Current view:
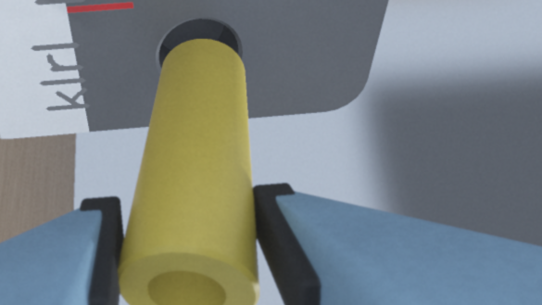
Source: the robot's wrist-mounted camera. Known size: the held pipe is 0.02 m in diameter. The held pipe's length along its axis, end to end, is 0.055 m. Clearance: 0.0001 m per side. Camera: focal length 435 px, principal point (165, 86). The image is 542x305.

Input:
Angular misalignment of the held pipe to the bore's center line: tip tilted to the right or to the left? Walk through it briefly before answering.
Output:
Tip at (202, 75)
50 mm back along its center line: (188, 263)
If it were straight, that would be at (254, 262)
The difference has a component of 63.6 px to the left
At about 6.86 px/mm, that's 63.6 / 6.86 = 9.3 mm
Its tail end leans asin(9.3 / 50) = 11° that way, so its tip points to the right
=> Right

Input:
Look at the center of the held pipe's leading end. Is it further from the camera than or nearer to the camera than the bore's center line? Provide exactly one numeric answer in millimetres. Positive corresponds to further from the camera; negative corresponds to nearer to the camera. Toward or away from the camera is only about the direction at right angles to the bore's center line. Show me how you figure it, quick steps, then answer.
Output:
Tip at (202, 75), bore at (199, 57)
Gap along the axis ≈ 6.3 mm
Pushed straight in, it lands at (199, 62)
Its miss has a component of 4.8 px further from the camera
Scale that way ≈ 3.39 px/mm
Offset = 4.8 / 3.39 = 1.4 mm
=> 1.4
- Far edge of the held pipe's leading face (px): (211, 108)
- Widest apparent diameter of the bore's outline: 81 px
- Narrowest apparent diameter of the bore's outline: 68 px
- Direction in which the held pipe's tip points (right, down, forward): [0.11, -0.57, 0.81]
